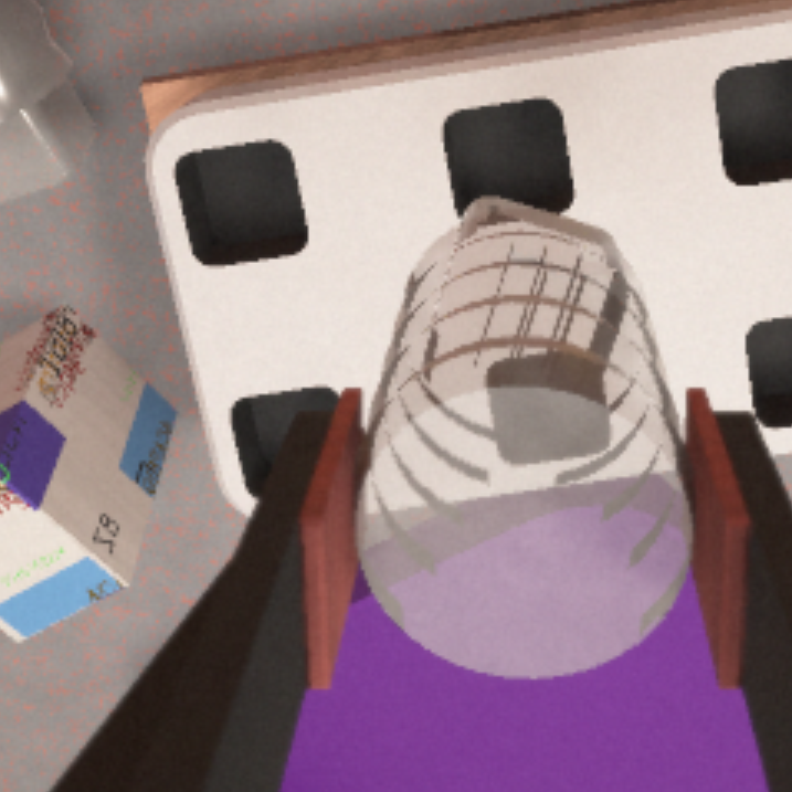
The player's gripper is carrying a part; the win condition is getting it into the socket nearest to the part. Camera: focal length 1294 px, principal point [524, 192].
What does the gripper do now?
Turn the part 26° counterclockwise, as seen from its back end. Move the part 3.1 mm left and 3.1 mm up in the image. Then push it straight in.

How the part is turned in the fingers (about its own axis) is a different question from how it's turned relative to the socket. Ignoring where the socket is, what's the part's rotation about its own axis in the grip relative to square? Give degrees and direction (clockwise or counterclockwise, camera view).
17° clockwise

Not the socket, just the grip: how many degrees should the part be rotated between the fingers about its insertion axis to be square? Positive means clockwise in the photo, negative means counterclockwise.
-17°
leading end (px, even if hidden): [525, 284]
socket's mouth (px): [508, 163]
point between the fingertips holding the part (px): [524, 458]
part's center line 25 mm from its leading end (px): [524, 351]
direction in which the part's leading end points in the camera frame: [0.00, -0.24, 0.97]
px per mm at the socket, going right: 5.6

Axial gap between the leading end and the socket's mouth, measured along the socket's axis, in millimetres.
Can't tell exactly when looking along the axis: about 54 to 78 mm. A look from the side would help.
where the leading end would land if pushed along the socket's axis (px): [525, 180]
